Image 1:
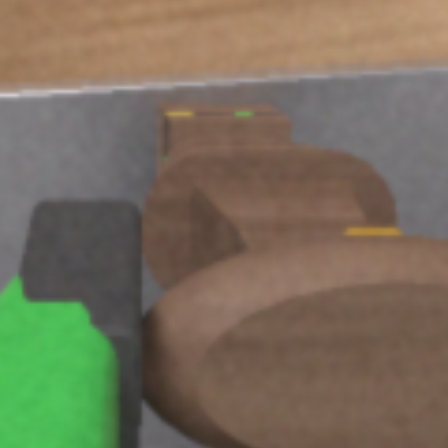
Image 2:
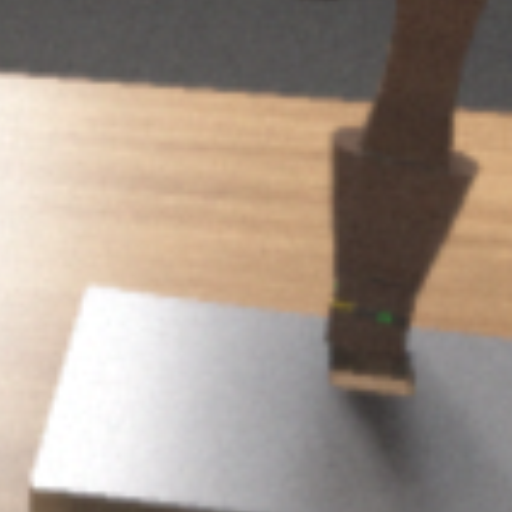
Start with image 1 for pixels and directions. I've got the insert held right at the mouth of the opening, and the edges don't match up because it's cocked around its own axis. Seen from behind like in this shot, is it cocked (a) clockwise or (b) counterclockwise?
a
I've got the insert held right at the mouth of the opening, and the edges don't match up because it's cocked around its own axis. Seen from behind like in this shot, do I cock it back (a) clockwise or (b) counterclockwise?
b
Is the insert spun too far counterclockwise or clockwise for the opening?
Clockwise
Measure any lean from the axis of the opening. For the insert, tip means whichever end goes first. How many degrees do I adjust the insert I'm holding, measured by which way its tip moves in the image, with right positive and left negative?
6°
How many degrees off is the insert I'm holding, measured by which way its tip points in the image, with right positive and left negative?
-6°
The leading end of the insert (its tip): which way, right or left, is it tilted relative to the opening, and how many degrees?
Left, 6°
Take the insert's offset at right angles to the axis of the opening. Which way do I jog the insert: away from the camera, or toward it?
away
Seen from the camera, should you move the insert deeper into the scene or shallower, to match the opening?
Deeper
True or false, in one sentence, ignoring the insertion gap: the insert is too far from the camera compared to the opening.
False, it is not too far from the camera.
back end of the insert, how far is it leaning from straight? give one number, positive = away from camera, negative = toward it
-2°
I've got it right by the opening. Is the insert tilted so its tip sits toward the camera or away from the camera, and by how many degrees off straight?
Tip away from the camera, 2°
